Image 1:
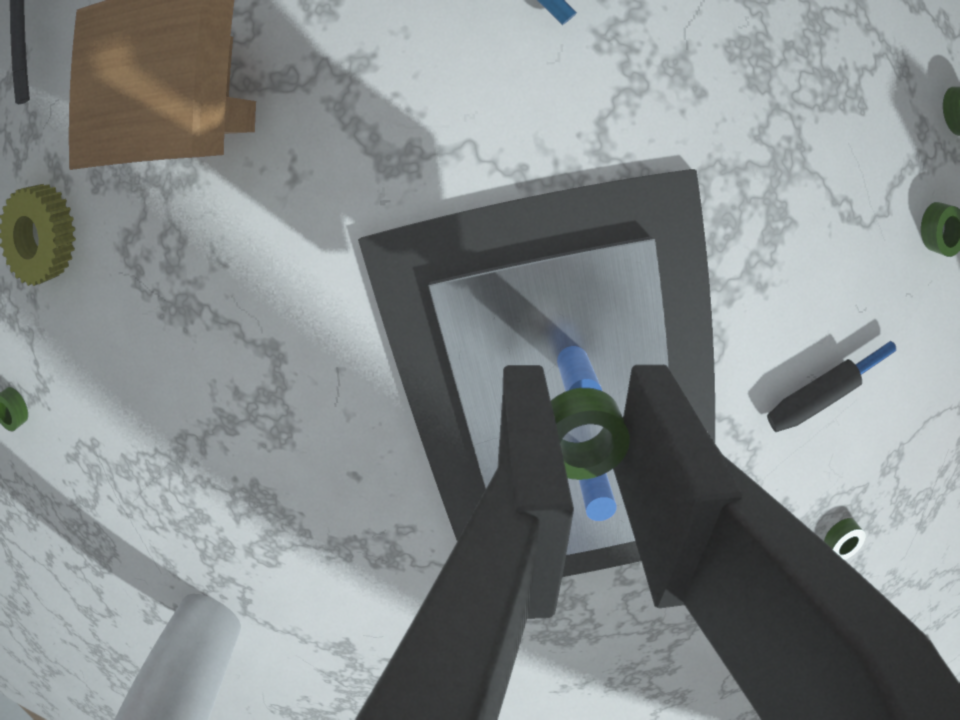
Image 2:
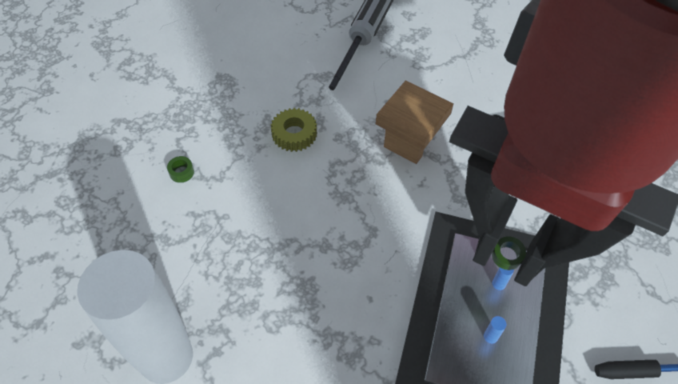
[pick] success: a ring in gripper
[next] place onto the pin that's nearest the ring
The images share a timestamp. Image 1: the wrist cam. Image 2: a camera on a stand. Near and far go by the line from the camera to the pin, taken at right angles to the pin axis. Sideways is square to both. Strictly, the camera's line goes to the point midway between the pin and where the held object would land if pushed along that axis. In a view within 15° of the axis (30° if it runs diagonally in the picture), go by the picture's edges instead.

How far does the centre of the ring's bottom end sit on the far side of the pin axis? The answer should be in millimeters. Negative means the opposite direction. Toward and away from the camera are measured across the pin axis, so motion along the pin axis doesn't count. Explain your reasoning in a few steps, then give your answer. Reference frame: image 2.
Image 2: leading end at [506, 256], pin at [506, 268]
Image 1: leading end at [579, 421], pin at [585, 395]
Let g be the gap along the axis, d the offset away from image 2's camera, and s the offset to the right in image 2
s ≈ -3.0 mm
In image 2 it looks 6.0 mm out along the axis: 0.51 g + 0.86 d + 0.01 s = 6.0
In image 1 it looks 4.5 mm out along the axis: 0.48 g - 0.79 d + 0.37 s = 4.5
Solving: g = 11.8 mm, d = 0.0 mm
Final answer: 0.0

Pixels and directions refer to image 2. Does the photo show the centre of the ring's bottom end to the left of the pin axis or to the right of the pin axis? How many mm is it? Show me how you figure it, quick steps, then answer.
Leading end at [506, 256], pin at [506, 268]
Gap along the axis ≈ 11.7 mm
Pushed straight on, it lands at [501, 266]
Its miss has a component of 5.7 px left
Scale that way ≈ 1.89 px/mm
Offset = 5.7 / 1.89 = 3.0 mm
Final answer: left, 3.0 mm

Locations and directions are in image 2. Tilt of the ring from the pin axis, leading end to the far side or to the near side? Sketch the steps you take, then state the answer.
If it were straight, the ring would be seen about 32° from end-on
It's seen about 26° from end-on
Its rear end leans 32 - 26 = 6° to the near side, so its leading end points to the far side
Final answer: far side
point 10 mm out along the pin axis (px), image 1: [593, 418]
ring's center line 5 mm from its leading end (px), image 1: [584, 437]
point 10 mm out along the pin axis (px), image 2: [511, 260]
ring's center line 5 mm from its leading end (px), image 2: [509, 252]
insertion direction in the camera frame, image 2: [-0.01, 0.56, 0.83]
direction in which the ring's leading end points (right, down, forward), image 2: [0.02, 0.47, 0.88]
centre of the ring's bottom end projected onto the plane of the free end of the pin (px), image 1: [571, 394]
